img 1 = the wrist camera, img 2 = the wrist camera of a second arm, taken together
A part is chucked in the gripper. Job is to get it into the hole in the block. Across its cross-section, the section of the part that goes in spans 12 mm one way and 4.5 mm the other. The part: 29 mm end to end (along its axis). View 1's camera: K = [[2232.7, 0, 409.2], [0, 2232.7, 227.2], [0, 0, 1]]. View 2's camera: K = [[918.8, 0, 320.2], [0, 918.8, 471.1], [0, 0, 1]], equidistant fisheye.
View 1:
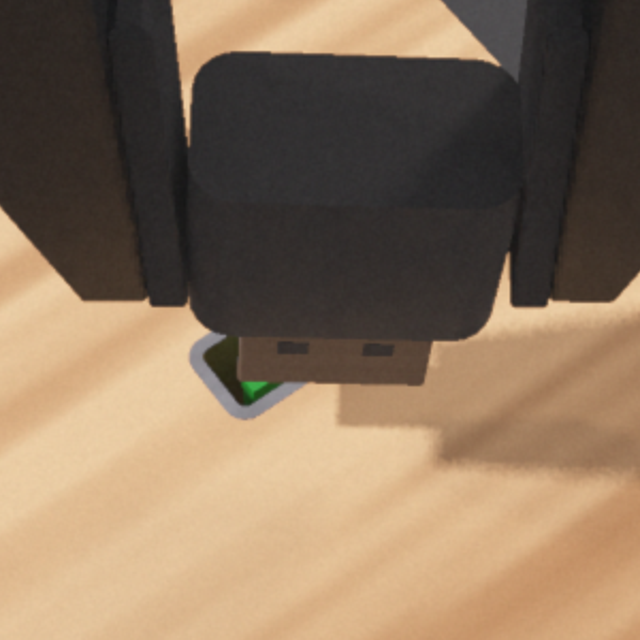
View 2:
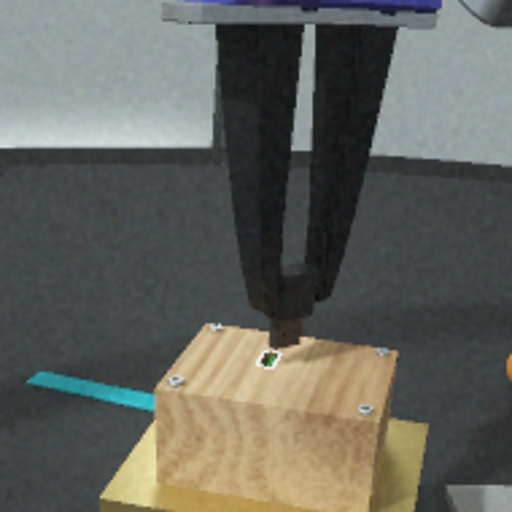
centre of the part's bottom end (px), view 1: (331, 353)
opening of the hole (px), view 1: (297, 332)
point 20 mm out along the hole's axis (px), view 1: (292, 182)
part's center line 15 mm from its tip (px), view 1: (343, 248)
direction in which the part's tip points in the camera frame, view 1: [-0.08, 0.46, 0.88]
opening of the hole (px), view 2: (268, 359)
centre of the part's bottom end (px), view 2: (283, 345)
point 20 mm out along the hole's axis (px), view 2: (272, 308)
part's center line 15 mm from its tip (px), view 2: (289, 306)
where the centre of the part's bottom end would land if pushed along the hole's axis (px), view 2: (282, 362)
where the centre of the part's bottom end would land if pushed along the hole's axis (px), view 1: (331, 398)

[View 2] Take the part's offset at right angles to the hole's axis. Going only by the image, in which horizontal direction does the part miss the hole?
Rightward

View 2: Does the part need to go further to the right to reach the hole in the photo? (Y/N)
N

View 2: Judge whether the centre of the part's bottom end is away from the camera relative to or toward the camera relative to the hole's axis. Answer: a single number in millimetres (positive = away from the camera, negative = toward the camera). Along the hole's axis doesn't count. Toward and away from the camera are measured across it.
-2.1

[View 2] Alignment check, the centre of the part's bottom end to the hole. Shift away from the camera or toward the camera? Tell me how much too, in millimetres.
away, 2.1 mm

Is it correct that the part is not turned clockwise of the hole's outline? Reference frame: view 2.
No

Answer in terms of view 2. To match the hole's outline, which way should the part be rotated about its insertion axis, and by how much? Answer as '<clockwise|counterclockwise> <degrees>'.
counterclockwise 37

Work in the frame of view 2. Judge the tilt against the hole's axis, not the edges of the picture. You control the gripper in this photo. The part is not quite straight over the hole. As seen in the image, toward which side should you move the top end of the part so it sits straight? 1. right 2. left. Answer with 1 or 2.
2

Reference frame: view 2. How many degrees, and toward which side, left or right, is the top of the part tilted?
4 degrees, right

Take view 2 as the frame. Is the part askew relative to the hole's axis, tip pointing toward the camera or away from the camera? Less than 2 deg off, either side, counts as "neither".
neither

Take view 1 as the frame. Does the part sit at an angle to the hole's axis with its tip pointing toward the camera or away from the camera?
away

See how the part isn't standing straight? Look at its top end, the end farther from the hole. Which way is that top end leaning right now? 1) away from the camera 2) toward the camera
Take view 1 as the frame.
2
